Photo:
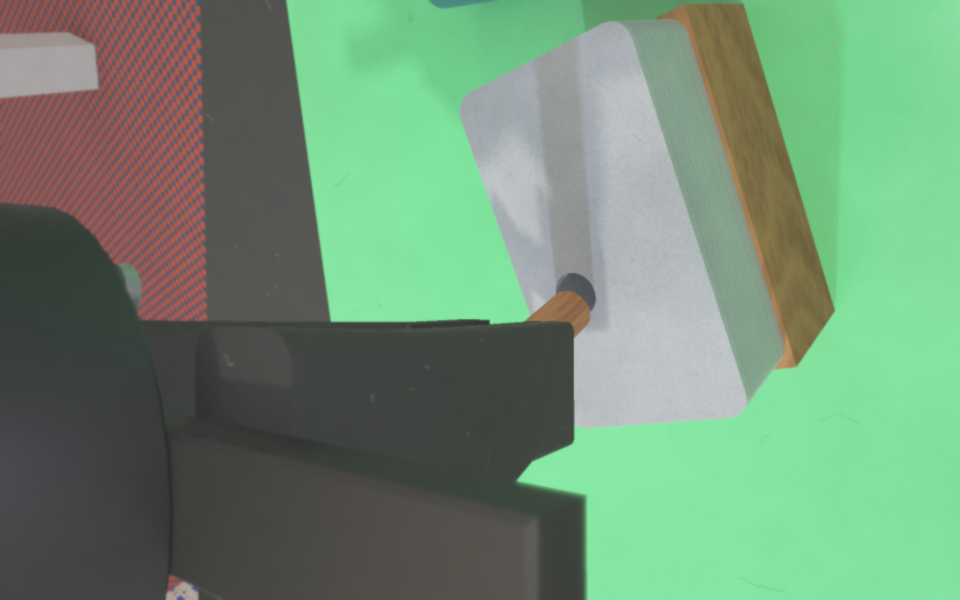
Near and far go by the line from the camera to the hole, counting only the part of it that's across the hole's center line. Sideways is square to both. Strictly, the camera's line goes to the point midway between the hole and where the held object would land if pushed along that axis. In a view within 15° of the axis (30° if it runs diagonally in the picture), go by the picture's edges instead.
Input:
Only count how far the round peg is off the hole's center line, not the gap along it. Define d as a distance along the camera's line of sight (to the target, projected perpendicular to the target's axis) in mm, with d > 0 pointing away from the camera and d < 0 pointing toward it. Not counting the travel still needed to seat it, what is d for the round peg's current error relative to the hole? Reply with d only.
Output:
1.6
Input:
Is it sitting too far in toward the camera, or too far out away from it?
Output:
Too far out away from it
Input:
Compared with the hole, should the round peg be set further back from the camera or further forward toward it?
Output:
Further forward
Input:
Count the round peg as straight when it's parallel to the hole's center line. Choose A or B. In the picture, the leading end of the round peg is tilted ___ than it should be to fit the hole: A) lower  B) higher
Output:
B
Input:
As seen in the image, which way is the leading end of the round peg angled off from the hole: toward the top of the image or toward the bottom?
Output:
top
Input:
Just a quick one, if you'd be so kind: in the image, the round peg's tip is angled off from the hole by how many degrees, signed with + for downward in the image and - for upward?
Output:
-5°
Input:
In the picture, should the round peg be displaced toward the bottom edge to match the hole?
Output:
No
